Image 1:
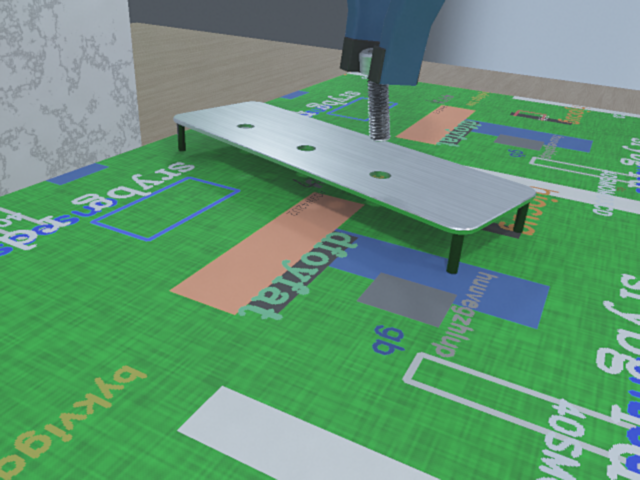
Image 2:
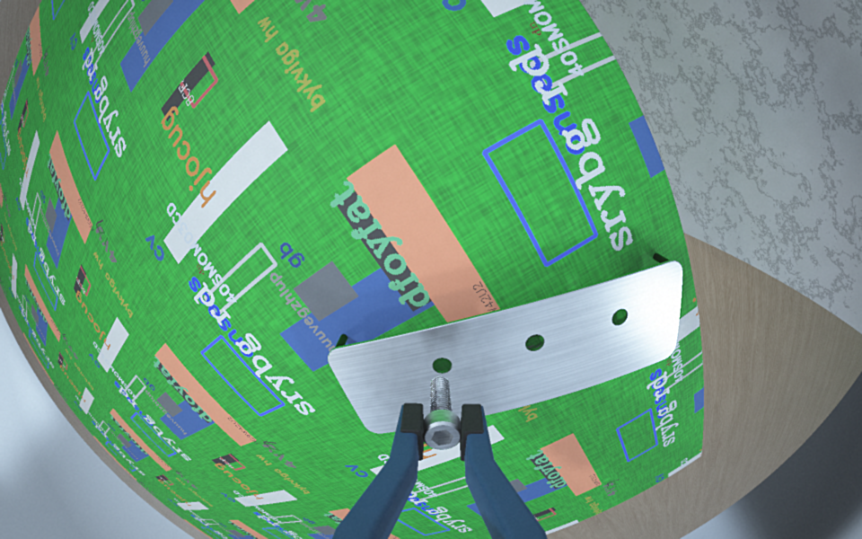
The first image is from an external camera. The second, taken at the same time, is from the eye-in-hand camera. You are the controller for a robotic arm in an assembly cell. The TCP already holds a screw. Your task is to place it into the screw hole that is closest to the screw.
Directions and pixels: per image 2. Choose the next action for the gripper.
Tilt the screw's rear end 8° away from the viewer, pivoting on its tip. Shift the screw 1 mm to the right and 3 mm away from the viewer. Then guide it straight in.
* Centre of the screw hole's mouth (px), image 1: x=380, y=174
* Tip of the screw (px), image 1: x=380, y=138
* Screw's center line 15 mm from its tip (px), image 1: x=378, y=107
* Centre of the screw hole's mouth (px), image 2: x=442, y=365
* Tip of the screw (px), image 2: x=439, y=383
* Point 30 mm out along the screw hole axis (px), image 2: x=442, y=403
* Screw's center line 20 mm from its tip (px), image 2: x=441, y=407
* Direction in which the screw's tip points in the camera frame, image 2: [-0.03, -0.23, 0.97]
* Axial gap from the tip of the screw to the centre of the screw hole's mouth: 20 mm
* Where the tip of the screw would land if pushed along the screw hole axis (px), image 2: x=439, y=360
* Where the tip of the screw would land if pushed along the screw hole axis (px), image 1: x=376, y=176
